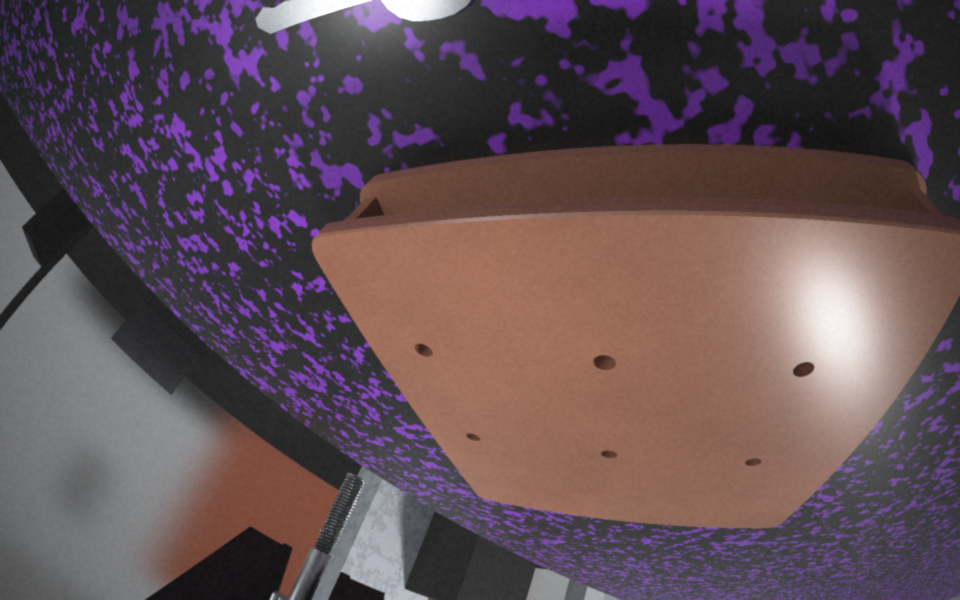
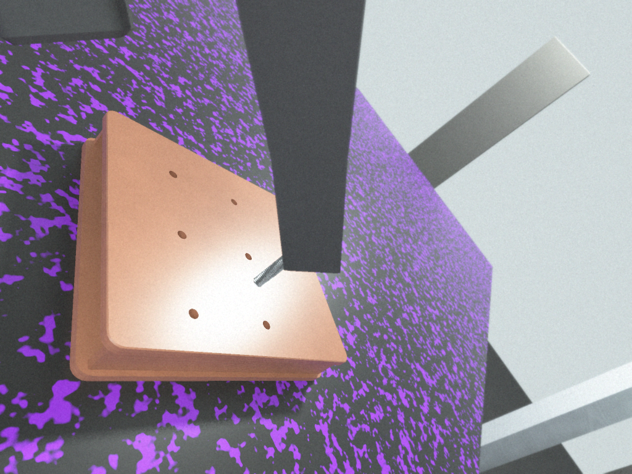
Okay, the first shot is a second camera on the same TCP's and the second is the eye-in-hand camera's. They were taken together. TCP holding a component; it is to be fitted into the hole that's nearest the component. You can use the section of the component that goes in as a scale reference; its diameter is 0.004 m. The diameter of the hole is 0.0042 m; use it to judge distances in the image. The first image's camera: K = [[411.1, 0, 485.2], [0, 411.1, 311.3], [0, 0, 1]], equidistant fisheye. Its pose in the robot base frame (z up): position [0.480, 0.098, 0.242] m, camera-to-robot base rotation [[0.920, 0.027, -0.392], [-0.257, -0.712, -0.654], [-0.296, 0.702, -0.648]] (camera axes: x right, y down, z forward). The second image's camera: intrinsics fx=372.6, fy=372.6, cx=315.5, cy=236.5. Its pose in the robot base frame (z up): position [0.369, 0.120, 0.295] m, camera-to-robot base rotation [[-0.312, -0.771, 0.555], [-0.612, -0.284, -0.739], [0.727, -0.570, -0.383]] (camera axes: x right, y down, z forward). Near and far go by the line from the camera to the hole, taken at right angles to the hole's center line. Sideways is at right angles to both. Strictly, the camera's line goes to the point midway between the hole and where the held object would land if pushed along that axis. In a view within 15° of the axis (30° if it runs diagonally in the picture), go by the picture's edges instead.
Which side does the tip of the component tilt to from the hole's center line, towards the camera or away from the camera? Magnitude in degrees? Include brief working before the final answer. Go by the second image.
Tip at (257, 282)
10 mm back along its center line: (278, 266)
If it were straight, that would be at (278, 266)
The difference has a component of 0.0 px towards the camera
At about 1.58 px/mm, that's 0.0 / 1.58 = 0.0 mm
Its rear end leans asin(0.0 / 10) = 0° that way
So: 0 degrees
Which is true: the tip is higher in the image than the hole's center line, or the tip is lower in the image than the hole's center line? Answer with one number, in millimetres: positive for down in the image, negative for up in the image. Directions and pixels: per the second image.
5.3
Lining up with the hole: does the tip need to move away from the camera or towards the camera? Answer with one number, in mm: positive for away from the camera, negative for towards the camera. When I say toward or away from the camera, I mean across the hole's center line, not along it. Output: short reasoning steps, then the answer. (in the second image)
The second image: tip at (257, 282), hole at (193, 313)
The first image: tip at (356, 477), hole at (423, 350)
Let g be the gap along the axis, d the offset away from the second image's camera, and s the offset downward in the second image
s ≈ 5.3 mm
In the second image it looks 21.1 mm out along the axis: 0.72 g + 0.69 d - 0.02 s = 21.1
In the first image it looks -0.7 mm across the axis (right is positive): 0.97 d - 0.24 s = -0.7
Solving: g = 28.9 mm, d = 0.6 mm
So: -0.6
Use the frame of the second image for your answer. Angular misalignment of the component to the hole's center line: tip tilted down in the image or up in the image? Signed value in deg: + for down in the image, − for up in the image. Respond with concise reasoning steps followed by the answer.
Tip at (257, 282)
10 mm back along its center line: (278, 266)
If it were straight, that would be at (278, 266)
The difference has a component of 0.0 px down in the image
At about 3.14 px/mm, that's 0.0 / 3.14 = 0.0 mm
Its rear end leans asin(0.0 / 10) = 0° that way
So: 0
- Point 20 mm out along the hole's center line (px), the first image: (382, 432)
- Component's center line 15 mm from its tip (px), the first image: (323, 548)
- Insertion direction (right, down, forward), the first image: [0.30, -0.70, 0.65]
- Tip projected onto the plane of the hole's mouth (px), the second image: (203, 324)
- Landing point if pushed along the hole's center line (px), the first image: (414, 360)
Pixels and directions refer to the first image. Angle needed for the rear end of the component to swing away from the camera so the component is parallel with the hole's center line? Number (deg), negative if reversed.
0
